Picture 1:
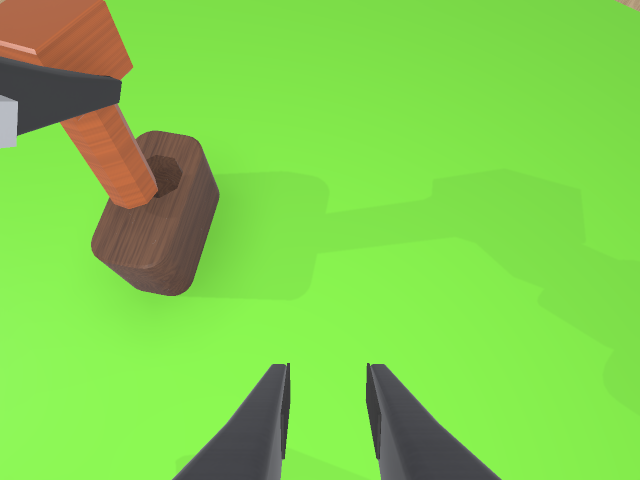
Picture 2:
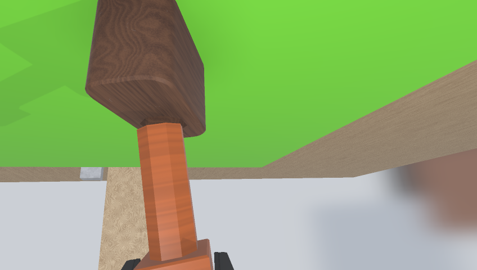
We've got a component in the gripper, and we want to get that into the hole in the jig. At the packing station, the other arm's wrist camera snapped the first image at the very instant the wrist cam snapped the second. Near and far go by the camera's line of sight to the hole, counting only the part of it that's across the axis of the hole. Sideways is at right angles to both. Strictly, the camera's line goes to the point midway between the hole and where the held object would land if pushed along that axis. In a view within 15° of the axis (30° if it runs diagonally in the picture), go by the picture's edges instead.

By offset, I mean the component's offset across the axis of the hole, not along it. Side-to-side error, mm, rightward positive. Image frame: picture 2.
-1.8 mm

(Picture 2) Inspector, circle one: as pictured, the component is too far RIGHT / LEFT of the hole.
Left

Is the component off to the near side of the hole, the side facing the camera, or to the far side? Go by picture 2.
near

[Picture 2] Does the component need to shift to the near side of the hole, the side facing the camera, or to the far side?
far

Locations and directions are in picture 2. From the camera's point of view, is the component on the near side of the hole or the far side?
The near side.

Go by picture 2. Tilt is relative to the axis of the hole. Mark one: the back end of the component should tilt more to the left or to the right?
left

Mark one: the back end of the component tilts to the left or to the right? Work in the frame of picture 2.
right

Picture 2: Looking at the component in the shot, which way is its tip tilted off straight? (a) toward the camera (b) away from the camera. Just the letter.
a
